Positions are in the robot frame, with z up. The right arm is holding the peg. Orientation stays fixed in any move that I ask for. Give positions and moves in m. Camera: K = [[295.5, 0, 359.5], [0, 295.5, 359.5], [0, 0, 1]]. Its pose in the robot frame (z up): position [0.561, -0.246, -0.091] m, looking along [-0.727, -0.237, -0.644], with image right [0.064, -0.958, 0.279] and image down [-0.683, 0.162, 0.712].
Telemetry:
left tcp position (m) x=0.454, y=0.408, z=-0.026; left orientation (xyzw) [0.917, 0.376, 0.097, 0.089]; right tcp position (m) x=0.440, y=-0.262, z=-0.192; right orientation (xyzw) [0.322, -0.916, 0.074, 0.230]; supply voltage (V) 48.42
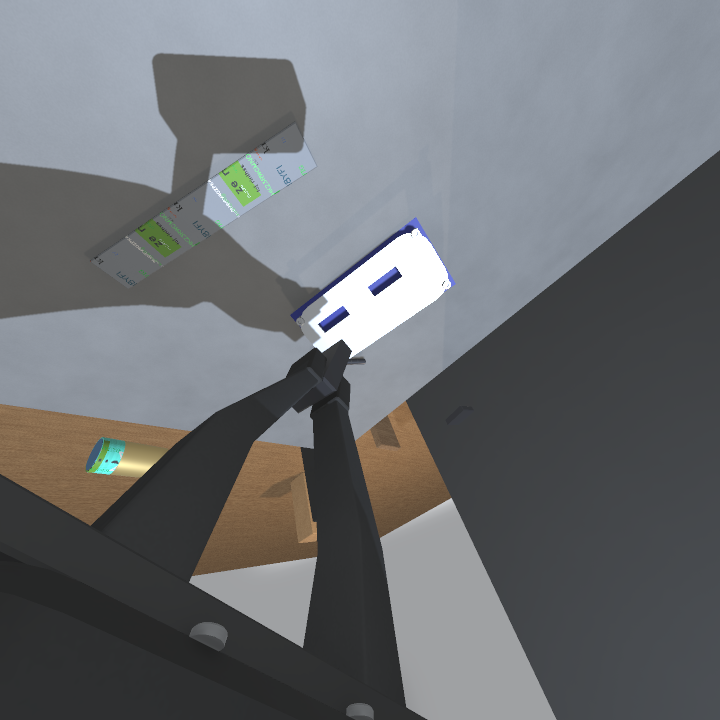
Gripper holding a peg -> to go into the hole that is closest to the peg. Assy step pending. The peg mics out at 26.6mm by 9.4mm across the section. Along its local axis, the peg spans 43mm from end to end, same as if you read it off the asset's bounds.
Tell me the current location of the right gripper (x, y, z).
x=0.440, y=-0.262, z=-0.192
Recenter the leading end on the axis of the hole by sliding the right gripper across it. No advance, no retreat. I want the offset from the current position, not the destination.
x=0.000, y=0.004, z=-0.001
